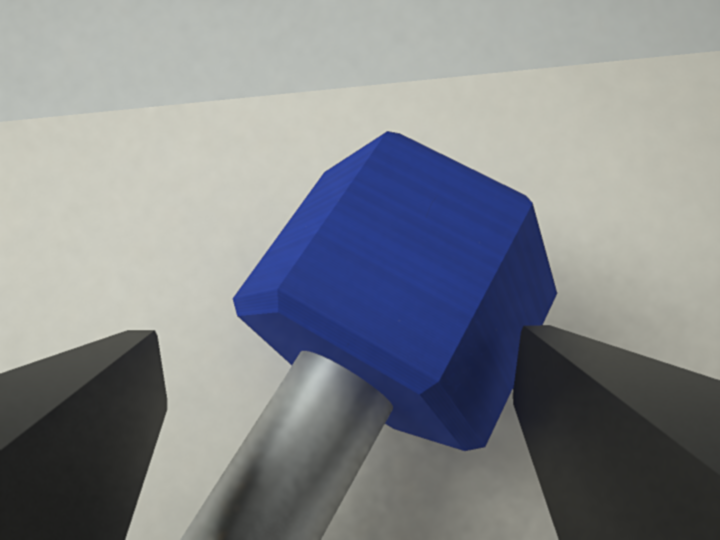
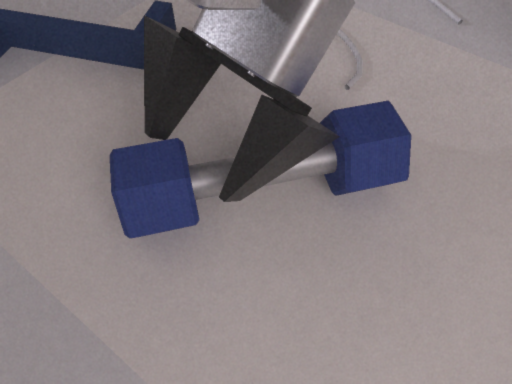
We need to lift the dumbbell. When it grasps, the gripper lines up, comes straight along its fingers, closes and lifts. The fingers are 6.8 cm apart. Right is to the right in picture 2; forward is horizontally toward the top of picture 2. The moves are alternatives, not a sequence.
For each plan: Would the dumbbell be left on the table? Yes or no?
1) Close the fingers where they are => Yes
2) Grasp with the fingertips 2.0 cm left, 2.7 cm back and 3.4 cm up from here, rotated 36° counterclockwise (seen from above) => Yes
